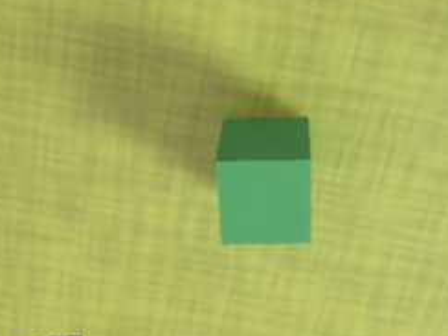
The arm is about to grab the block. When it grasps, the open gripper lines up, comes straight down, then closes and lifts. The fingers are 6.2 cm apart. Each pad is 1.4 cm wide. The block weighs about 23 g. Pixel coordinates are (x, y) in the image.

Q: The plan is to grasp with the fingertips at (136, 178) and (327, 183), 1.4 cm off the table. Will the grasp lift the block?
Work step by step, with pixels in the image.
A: Way in: clear.
The fingers overlap it by 1.6 cm from their tips.
Width at the pads: 2.7 cm
Once gripped, the pads press on it head-on.
Weight: about 23 g
Center of mass: (266, 179), 0.2 cm horizontally from the middle of where it's gripped
The pads can hold that.
Answer: Yes
